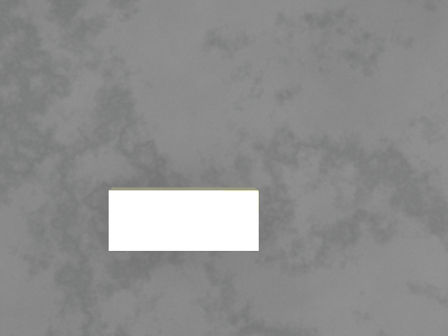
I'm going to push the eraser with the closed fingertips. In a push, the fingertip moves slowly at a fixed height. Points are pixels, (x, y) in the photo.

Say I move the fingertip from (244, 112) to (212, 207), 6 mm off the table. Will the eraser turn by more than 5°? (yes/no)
yes
